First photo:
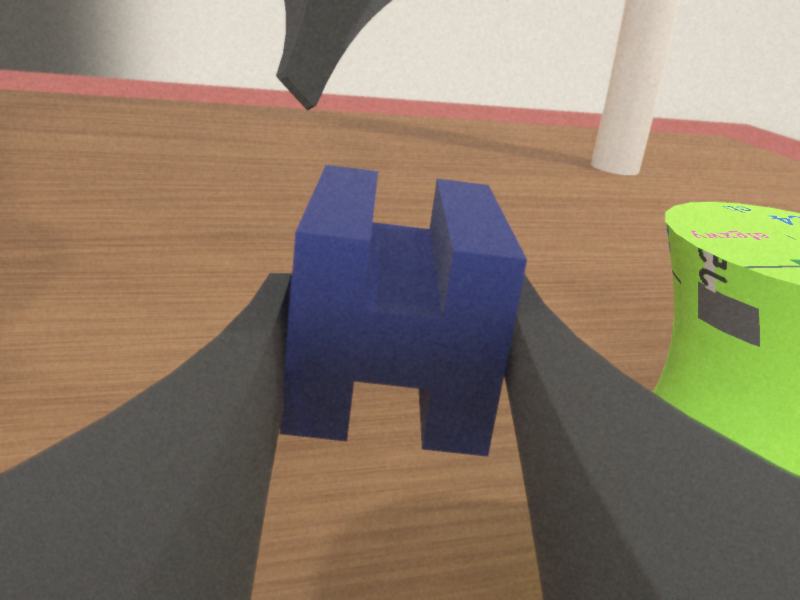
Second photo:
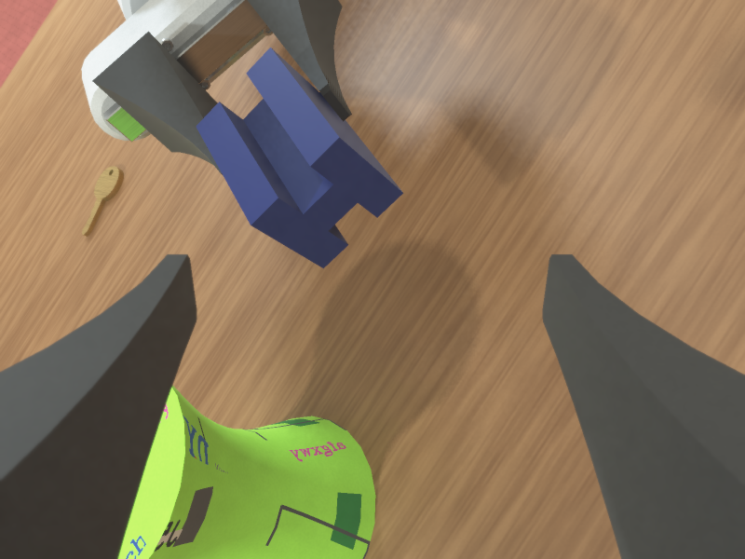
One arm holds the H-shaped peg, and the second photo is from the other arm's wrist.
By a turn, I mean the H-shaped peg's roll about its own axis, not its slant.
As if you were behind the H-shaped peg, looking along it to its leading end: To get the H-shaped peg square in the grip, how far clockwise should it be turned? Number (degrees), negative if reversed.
-7
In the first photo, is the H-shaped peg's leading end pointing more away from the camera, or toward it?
away
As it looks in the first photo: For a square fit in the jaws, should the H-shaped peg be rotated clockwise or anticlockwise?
anticlockwise
